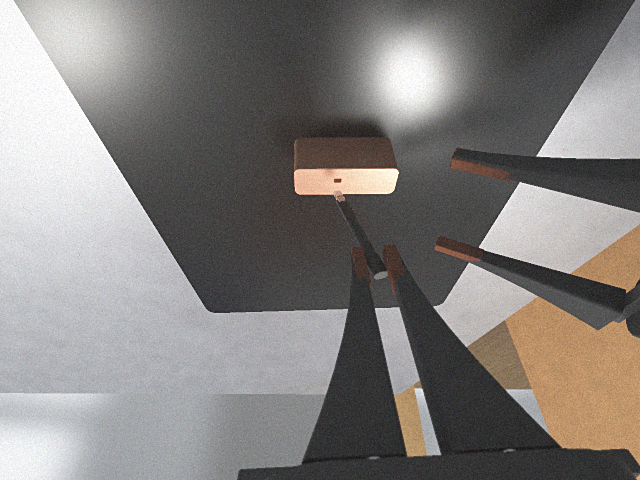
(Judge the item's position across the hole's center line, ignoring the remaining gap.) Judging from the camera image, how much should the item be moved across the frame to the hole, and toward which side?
1.2 mm toward the right
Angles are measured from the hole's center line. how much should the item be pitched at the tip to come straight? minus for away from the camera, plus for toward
+6°
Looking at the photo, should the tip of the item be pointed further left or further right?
It should be pointed further right.
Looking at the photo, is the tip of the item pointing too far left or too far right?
It's pointing too far left.
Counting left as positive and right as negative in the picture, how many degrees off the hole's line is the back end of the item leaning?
-15°
